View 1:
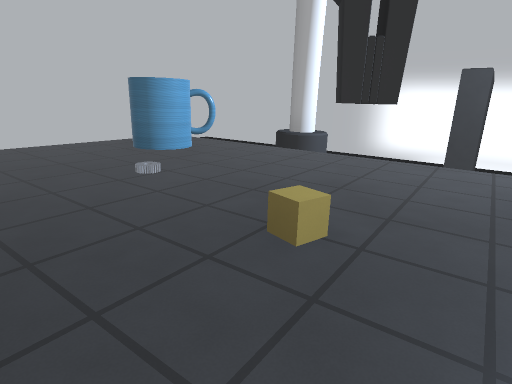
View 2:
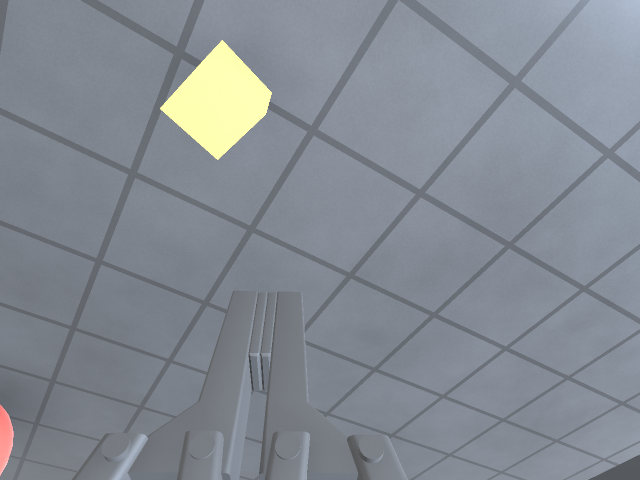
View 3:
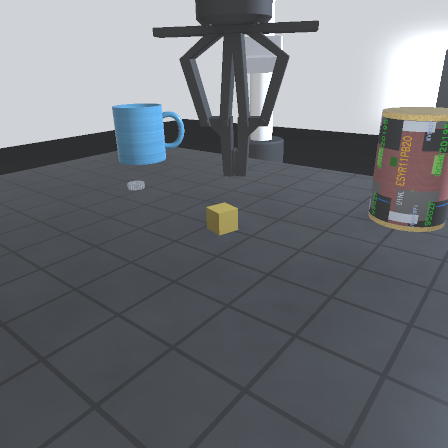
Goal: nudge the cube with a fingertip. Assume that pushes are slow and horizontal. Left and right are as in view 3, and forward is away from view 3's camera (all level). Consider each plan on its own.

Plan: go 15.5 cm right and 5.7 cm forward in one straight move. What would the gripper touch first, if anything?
The can

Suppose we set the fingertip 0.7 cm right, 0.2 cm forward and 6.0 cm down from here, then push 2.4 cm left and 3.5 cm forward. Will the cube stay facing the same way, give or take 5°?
No.

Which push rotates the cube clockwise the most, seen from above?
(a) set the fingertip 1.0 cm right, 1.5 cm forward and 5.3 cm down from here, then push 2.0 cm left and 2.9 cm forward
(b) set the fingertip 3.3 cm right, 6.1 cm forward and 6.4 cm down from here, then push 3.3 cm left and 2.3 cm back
(b)

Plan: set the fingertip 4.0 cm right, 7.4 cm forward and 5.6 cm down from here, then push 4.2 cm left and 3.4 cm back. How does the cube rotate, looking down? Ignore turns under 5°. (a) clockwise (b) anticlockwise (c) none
a

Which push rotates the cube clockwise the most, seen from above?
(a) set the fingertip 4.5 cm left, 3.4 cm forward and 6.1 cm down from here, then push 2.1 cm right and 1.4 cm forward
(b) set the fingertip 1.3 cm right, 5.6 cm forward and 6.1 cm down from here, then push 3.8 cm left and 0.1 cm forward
(a)

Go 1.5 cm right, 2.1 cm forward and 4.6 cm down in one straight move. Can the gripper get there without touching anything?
Yes

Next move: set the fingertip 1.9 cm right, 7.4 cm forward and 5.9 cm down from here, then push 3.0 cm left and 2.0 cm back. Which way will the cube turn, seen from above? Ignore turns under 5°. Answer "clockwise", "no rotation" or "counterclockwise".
counterclockwise

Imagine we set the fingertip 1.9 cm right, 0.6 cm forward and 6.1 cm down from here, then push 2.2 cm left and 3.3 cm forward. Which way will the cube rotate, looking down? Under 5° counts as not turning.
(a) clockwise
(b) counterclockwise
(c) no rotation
b

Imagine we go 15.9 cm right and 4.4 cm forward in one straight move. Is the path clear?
No

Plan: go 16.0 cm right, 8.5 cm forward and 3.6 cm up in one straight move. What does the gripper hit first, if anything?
The can

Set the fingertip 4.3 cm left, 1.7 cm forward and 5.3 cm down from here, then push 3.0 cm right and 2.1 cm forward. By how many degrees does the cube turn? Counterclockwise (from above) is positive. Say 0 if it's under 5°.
47

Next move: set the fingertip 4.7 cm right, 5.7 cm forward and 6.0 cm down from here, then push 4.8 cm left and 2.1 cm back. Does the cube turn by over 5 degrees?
Yes.
